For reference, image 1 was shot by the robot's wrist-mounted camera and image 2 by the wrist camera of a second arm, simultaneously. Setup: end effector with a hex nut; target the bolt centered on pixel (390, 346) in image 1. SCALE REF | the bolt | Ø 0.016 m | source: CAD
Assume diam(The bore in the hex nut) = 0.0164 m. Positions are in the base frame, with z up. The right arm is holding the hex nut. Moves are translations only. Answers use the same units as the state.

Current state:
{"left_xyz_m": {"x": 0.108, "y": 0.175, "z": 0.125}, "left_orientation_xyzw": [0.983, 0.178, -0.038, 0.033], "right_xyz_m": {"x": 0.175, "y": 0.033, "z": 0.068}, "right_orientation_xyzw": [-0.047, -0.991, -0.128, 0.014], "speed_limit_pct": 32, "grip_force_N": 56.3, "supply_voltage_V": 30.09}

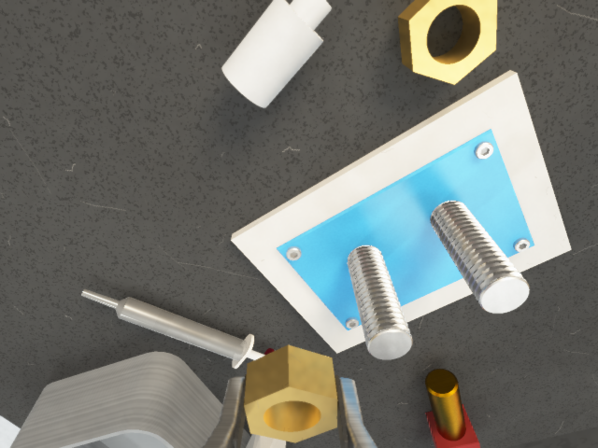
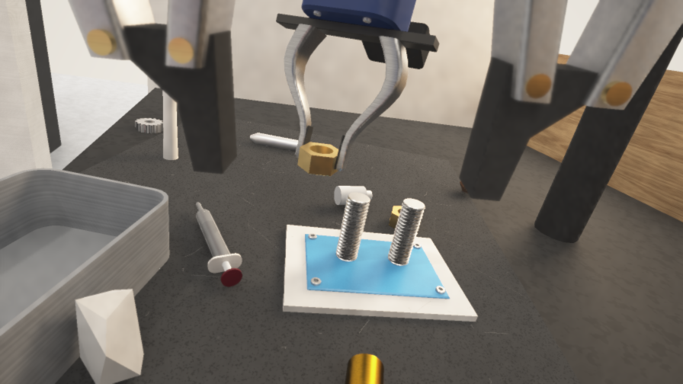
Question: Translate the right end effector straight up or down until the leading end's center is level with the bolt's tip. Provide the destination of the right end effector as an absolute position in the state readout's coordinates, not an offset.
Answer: {"x": 0.175, "y": 0.033, "z": 0.058}
